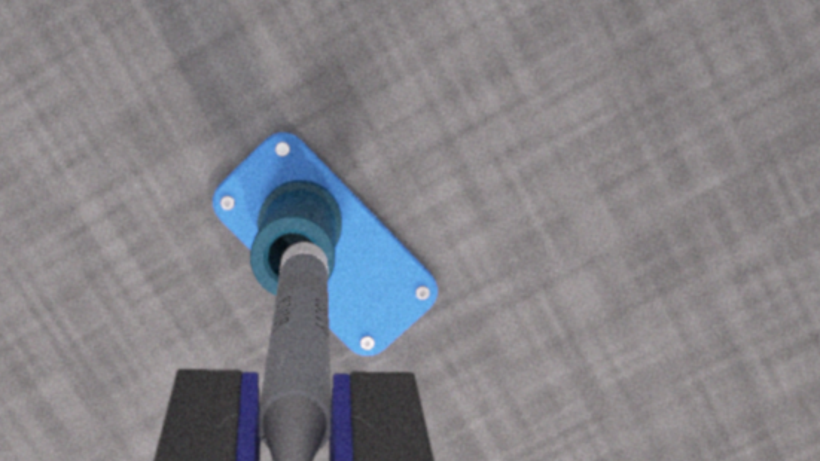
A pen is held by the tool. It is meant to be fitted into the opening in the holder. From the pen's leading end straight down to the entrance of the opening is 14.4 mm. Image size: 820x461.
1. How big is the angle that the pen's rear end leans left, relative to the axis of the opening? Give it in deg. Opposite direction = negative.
-1
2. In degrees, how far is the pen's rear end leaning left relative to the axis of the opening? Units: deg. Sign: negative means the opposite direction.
-1
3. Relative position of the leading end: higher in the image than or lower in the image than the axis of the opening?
higher
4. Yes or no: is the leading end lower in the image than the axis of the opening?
no
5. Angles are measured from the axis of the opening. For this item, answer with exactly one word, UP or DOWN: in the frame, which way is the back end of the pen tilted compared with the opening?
DOWN
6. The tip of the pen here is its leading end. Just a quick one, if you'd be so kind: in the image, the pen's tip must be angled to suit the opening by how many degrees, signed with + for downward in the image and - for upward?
+3°
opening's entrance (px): (292, 258)
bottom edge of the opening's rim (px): (292, 282)
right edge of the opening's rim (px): (317, 258)
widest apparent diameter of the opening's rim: 50 px
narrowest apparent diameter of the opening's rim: 49 px
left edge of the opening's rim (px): (267, 258)
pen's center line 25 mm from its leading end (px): (302, 298)
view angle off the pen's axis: 16 deg
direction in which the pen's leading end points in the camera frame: [0.01, -0.27, 0.96]
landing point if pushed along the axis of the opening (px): (306, 250)
